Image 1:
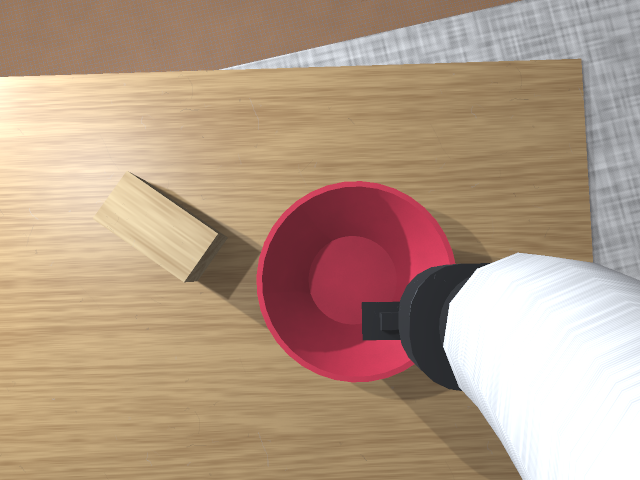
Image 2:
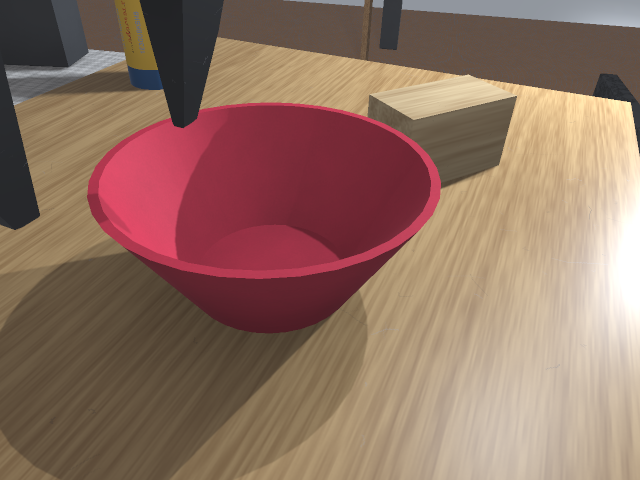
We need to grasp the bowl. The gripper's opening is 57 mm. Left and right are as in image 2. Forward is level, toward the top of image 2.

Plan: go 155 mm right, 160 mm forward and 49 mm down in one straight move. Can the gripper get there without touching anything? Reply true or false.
false
